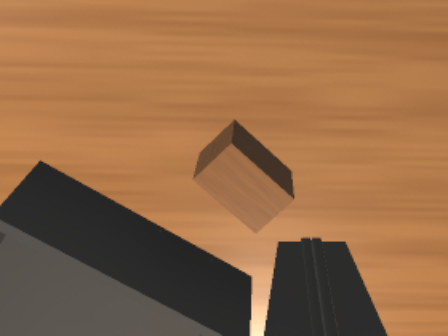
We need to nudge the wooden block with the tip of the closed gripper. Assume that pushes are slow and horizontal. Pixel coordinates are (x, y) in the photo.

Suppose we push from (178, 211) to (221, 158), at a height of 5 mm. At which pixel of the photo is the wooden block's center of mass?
(244, 175)

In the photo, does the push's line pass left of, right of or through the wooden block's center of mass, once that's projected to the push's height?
Left of it

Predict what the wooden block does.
It slides, and turns clockwise by about 45° (seen from above).
